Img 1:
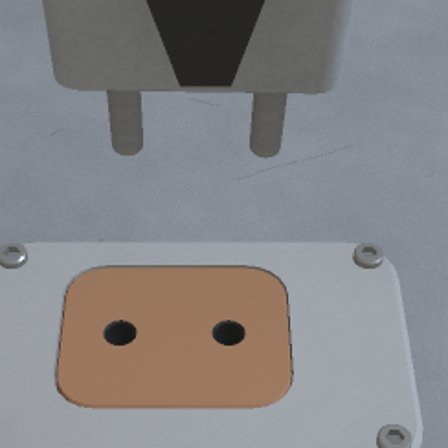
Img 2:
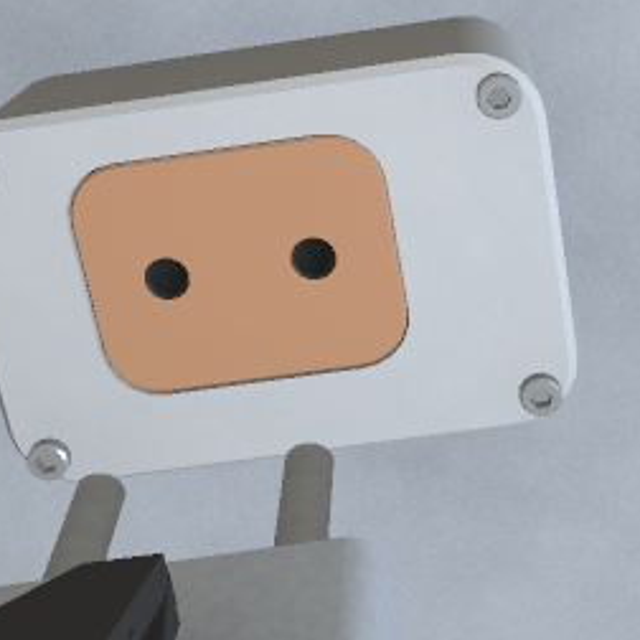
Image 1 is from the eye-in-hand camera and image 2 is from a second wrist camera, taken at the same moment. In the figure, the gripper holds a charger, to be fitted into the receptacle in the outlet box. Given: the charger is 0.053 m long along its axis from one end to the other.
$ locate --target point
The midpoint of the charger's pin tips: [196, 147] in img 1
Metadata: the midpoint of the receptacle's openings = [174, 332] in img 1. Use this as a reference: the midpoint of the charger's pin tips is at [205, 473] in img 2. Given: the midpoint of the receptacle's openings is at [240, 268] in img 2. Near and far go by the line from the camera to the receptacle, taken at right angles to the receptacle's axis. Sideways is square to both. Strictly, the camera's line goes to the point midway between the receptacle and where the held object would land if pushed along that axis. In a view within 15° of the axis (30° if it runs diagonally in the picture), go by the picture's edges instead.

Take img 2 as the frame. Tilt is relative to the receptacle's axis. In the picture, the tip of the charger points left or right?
left
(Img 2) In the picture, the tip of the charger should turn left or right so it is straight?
right
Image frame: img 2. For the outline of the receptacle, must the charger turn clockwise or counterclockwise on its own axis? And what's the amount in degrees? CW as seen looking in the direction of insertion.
0°
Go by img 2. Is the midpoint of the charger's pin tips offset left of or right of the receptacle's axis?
right
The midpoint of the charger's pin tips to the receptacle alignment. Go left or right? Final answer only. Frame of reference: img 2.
left
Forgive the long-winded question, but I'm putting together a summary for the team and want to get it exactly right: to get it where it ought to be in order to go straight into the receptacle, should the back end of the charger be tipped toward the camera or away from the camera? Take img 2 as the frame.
Toward
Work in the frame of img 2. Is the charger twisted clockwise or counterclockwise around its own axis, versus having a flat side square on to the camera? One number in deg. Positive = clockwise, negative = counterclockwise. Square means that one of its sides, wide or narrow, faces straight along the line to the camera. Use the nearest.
-23
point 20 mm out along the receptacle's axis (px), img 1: [170, 250]
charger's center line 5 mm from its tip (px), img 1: [196, 120]
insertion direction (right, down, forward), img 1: [0.00, 0.58, 0.82]
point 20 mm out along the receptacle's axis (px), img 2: [207, 351]
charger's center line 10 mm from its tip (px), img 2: [185, 563]
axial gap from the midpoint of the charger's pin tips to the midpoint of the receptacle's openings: 41 mm
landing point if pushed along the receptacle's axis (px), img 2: [273, 270]
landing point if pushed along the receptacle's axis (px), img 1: [198, 336]
